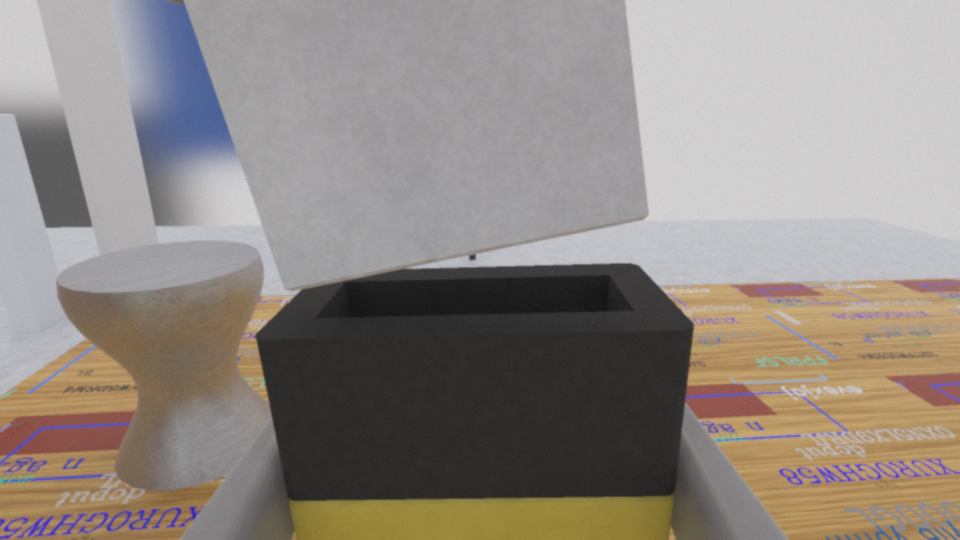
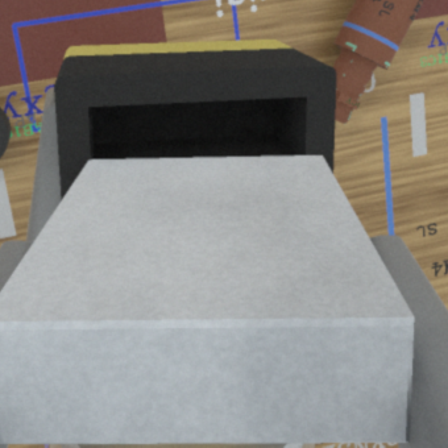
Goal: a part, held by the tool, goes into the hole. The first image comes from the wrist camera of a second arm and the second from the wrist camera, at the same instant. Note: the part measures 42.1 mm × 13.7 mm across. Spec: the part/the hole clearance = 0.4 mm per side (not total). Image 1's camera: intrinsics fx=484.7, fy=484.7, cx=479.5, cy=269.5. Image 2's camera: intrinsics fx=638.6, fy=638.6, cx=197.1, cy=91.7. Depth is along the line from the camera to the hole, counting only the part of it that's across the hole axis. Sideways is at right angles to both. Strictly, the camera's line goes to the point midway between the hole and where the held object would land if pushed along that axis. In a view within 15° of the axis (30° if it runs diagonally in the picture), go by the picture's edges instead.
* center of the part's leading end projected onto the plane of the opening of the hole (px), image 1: (468, 315)
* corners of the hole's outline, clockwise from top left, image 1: (344, 281), (609, 275), (634, 310), (314, 318)

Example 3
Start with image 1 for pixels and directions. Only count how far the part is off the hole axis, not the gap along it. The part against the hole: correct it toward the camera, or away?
away
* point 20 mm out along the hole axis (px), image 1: (469, 156)
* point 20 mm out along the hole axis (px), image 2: (218, 170)
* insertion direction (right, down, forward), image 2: [-0.15, -0.21, 0.97]
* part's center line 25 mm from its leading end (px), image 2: (203, 251)
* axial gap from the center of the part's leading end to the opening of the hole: 10.0 mm
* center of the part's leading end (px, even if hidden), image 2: (206, 192)
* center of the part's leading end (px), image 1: (465, 243)
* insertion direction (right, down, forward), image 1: [0.03, 0.95, 0.32]
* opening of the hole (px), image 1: (474, 294)
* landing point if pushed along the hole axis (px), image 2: (198, 174)
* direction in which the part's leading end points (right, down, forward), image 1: [0.21, 0.94, 0.29]

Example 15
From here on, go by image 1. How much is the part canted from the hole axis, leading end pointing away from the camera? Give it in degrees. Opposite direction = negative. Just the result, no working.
-2

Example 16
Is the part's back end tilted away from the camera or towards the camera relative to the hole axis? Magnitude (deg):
2° away

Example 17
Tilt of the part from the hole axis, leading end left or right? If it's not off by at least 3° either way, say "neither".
right

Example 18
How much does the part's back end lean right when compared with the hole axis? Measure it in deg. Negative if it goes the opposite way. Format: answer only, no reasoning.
-10
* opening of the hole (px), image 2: (200, 137)

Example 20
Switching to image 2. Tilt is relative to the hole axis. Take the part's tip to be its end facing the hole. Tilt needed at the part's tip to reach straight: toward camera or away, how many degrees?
Toward, 5°

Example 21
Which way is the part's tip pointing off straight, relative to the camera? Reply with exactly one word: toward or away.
away

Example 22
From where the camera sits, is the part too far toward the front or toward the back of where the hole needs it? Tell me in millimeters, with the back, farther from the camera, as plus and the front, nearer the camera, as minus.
+6.7 mm

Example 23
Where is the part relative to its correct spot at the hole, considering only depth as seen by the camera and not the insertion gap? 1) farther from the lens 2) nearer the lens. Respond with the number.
1
